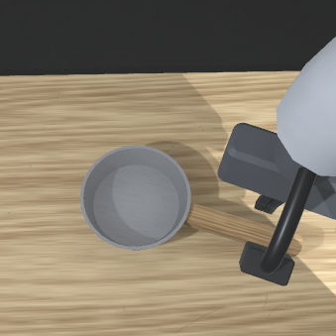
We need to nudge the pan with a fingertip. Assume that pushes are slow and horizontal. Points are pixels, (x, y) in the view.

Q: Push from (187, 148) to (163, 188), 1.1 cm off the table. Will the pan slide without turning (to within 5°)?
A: Yes
